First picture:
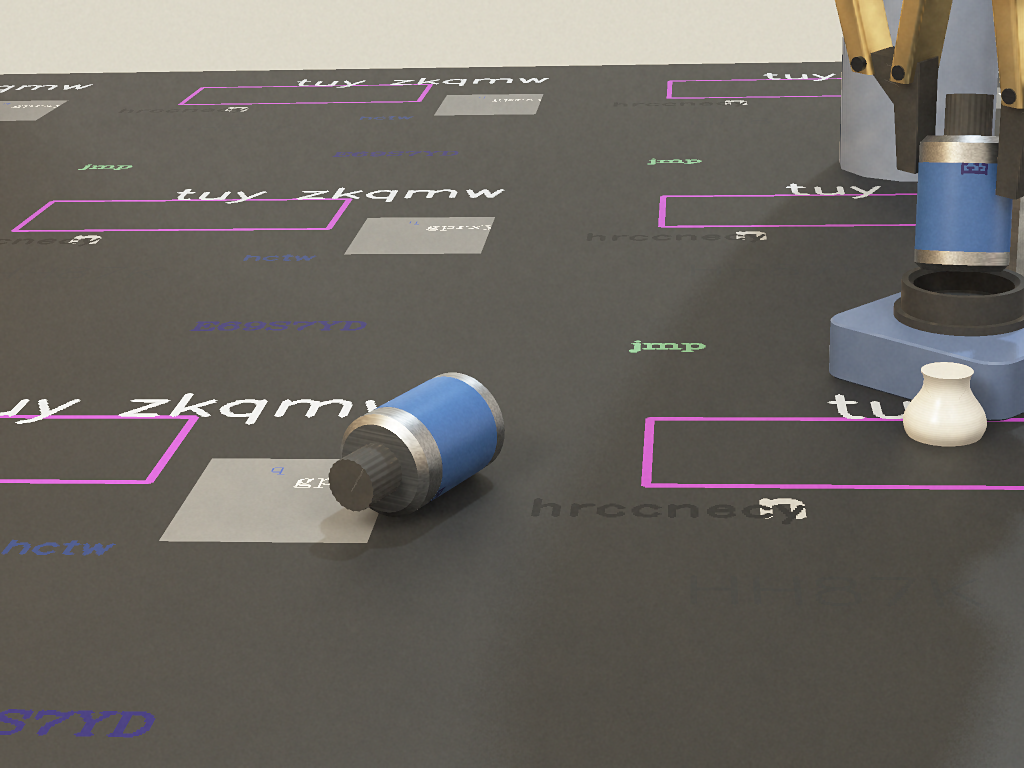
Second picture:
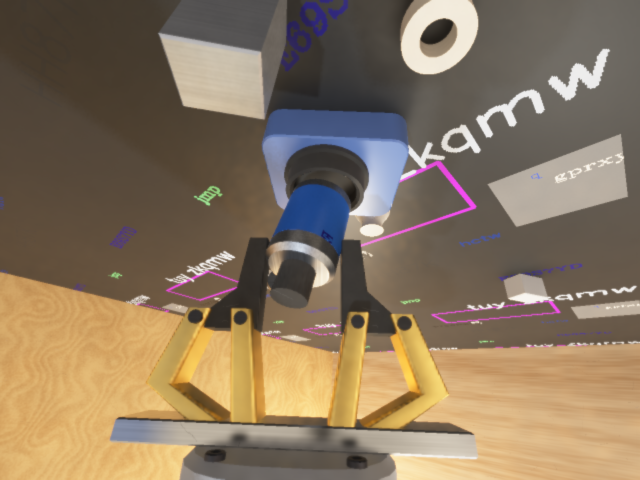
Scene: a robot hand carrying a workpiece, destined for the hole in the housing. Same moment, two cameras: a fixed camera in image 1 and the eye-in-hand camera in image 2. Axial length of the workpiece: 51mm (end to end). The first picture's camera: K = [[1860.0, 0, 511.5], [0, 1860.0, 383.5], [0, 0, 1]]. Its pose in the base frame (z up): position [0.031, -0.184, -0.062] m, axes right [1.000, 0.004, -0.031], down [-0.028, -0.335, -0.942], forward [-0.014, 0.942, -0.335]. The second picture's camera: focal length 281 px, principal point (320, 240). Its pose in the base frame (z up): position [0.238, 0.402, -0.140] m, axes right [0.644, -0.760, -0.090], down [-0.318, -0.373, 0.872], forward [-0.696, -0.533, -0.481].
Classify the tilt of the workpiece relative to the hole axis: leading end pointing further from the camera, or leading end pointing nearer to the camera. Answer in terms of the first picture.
Nearer
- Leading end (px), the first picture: (961, 270)
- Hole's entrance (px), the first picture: (964, 279)
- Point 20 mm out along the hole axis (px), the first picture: (967, 213)
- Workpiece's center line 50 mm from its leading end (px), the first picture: (969, 97)
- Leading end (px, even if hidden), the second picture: (321, 200)
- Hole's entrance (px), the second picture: (324, 195)
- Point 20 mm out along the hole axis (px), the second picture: (320, 232)
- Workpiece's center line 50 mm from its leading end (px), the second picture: (289, 296)
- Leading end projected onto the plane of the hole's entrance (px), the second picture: (322, 195)
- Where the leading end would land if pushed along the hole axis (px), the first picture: (960, 279)
